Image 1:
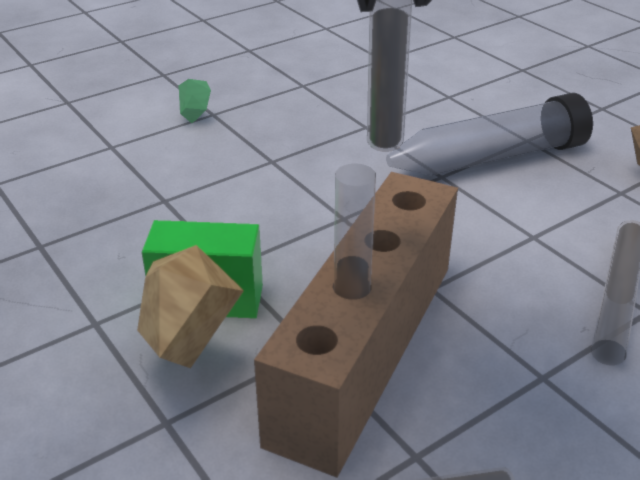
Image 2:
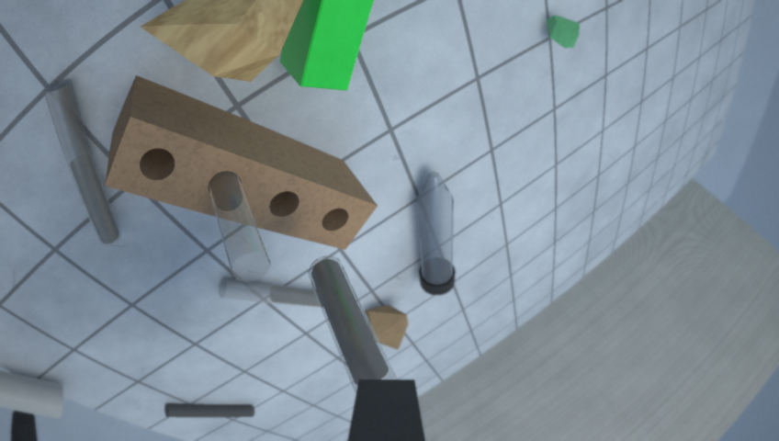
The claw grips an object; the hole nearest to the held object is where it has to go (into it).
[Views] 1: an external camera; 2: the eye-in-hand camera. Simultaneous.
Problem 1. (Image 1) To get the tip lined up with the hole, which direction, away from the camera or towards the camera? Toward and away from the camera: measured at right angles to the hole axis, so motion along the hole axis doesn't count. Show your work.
Image 1: tip at (385, 142), hole at (382, 240)
Image 2: tip at (324, 267), hole at (284, 204)
Let g be the gap along the axis, d the offset away from image 1's camera, and s the offset to the right in image 1
s ≈ -1.0 mm
In image 1 it looks 31.7 mm out along the axis: 0.8 g + 0.61 d = 31.7
In image 2 it looks 2.6 mm across the axis (right is positive): 0.85 d - 0.52 s = 2.6
Solving: g = 37.8 mm, d = 2.4 mm
So: Towards
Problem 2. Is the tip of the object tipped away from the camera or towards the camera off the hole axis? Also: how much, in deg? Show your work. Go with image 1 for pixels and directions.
Tip at (385, 142)
30 mm back along its center line: (388, 59)
If it were straight, that would be at (390, 54)
The difference has a component of 3.9 px towards the camera
At about 1.44 px/mm, that's 3.9 / 1.44 = 2.7 mm
Its back end leans asin(2.7 / 30) = 5° that way, so its tip points away from the camera
So: Away, 5°
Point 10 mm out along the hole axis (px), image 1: (383, 217)
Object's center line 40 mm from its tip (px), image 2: (366, 364)
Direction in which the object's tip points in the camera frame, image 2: [-0.39, -0.60, 0.70]
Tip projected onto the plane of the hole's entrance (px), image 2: (290, 202)
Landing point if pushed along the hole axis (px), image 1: (379, 236)
